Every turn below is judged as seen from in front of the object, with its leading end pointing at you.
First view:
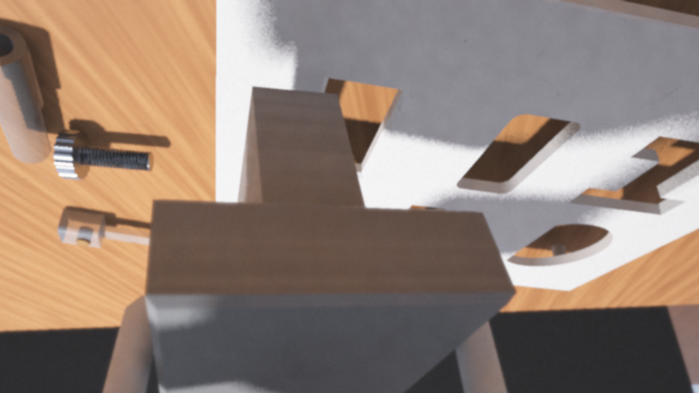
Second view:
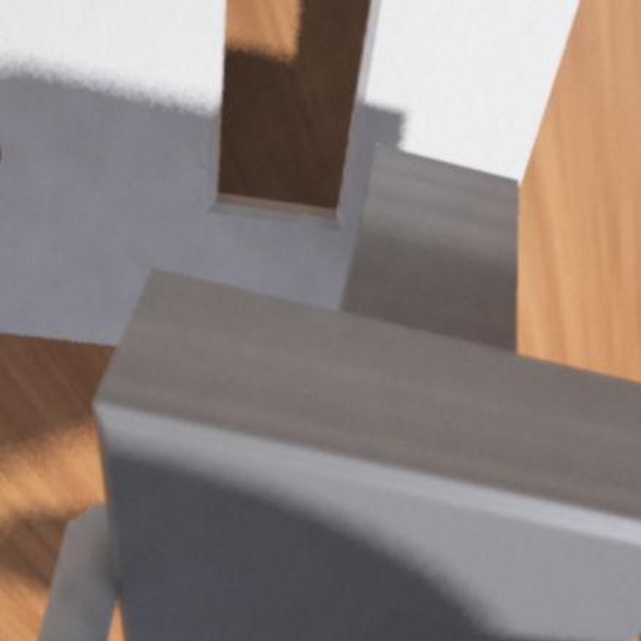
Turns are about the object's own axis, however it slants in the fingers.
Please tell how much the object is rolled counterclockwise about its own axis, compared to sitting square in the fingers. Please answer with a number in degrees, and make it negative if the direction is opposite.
12

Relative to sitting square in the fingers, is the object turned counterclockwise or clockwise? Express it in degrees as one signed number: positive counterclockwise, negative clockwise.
12
